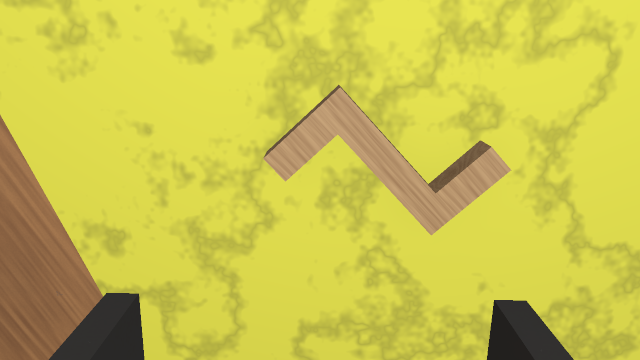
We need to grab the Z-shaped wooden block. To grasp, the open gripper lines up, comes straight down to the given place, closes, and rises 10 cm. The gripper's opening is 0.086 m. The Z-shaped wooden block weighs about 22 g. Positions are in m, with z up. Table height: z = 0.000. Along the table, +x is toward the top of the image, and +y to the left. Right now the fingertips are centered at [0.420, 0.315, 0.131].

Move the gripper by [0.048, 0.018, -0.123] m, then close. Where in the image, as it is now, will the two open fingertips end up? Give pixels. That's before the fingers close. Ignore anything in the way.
[187, 93] and [373, 97]

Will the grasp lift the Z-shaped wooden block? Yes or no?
No
